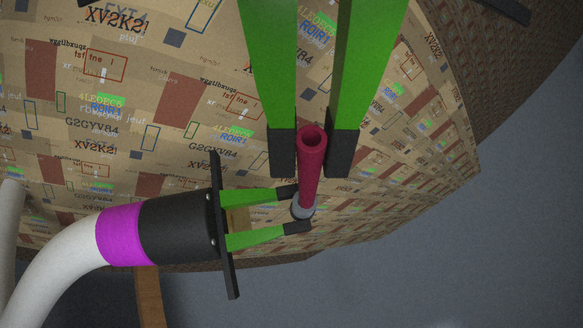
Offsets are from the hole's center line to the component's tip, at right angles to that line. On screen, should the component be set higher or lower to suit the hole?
higher

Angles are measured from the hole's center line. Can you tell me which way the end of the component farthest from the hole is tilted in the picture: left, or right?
Left

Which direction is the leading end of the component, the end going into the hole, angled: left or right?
right
